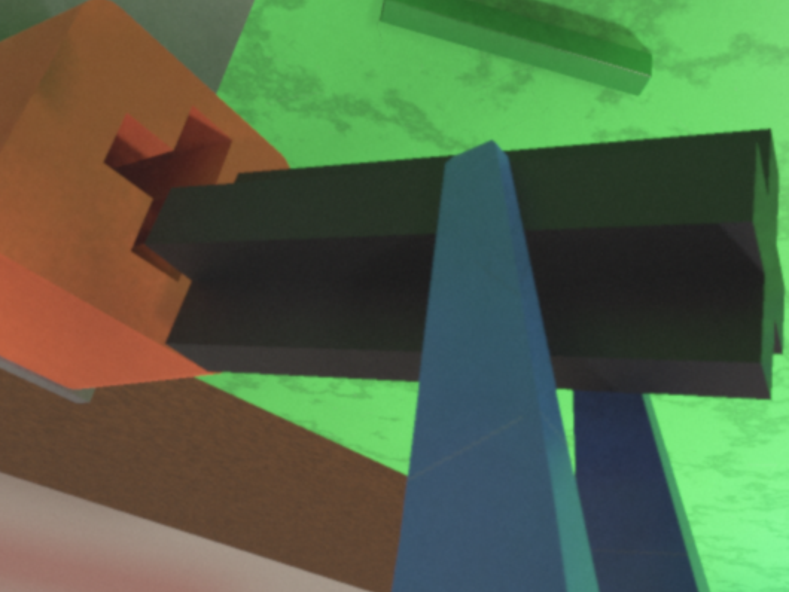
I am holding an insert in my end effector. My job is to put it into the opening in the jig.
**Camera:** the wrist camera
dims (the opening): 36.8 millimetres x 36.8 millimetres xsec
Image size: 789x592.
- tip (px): (223, 269)
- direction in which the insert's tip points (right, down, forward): [-0.90, 0.03, 0.43]
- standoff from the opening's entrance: 17.2 mm
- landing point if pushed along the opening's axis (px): (160, 281)

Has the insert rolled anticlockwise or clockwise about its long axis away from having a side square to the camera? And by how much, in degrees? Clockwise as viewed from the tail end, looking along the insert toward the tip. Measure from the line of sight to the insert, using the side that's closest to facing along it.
clockwise, 31 deg

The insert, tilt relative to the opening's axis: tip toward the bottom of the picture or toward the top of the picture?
up

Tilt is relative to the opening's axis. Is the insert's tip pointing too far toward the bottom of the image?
No

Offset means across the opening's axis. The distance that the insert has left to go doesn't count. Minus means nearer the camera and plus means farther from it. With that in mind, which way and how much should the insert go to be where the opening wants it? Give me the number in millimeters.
+12.1 mm

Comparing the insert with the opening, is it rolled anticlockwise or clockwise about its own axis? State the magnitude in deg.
0 deg

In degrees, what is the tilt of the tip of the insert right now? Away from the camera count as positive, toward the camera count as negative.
-3°
